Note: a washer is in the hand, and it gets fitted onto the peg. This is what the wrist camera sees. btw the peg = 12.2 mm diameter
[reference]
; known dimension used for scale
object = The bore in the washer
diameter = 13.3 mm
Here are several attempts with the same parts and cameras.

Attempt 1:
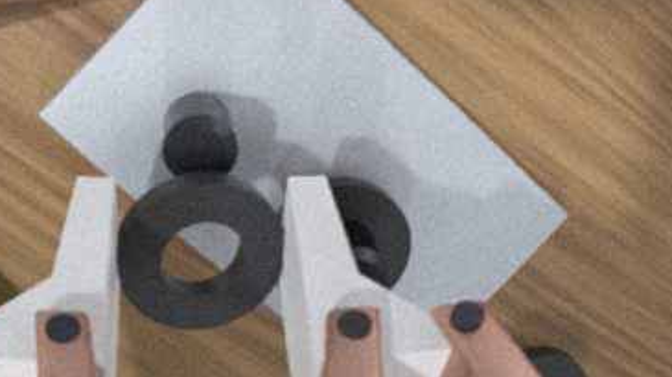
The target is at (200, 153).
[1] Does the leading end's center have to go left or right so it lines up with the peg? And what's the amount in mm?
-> 2 mm right

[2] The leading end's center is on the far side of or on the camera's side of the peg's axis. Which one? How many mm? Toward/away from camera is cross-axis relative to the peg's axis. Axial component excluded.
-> 15 mm to the far side

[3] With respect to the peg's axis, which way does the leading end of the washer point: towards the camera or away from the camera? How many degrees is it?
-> 5.6° towards

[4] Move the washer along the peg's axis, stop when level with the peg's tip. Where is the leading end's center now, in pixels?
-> (197, 238)

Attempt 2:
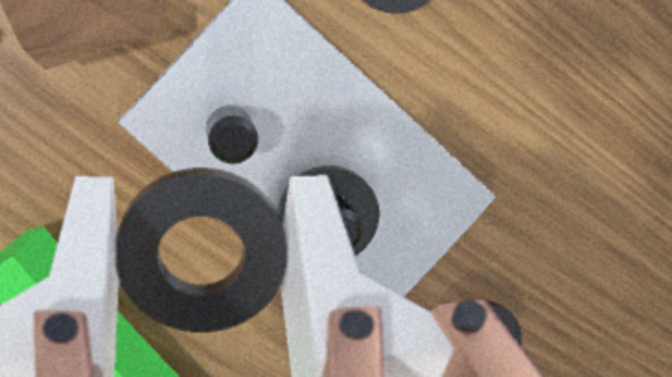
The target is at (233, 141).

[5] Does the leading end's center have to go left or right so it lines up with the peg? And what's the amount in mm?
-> 10 mm right

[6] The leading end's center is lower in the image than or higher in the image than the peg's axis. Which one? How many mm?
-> 2 mm lower

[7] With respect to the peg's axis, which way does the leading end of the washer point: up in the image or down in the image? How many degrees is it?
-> 1.5° up

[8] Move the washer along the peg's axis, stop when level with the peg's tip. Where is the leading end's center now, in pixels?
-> (190, 151)

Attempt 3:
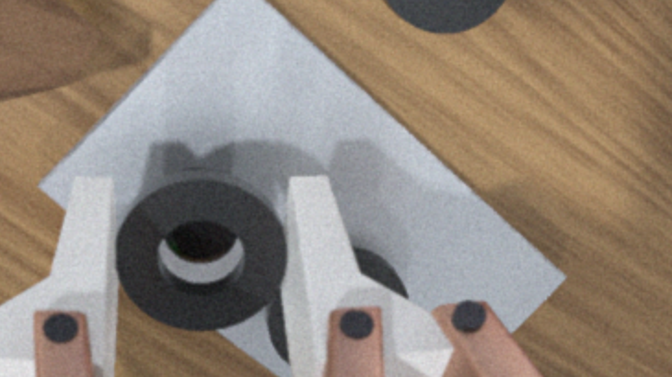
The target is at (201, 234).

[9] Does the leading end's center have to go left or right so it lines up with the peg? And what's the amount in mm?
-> 0 mm

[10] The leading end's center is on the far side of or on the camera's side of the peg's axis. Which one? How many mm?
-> 2 mm to the far side

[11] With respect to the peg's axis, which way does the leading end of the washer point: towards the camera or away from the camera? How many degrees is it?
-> 0.5° towards

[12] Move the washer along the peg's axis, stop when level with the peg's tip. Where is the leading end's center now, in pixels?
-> (200, 244)

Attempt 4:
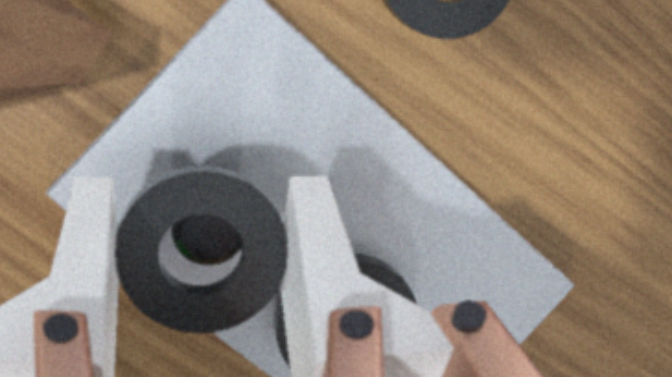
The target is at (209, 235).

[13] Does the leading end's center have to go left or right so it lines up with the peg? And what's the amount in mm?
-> 2 mm right

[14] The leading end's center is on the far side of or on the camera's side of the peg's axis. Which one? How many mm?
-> 1 mm to the far side

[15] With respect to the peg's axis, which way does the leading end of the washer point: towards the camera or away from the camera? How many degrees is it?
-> 3.5° away

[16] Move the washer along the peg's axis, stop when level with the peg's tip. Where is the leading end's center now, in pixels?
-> (199, 244)
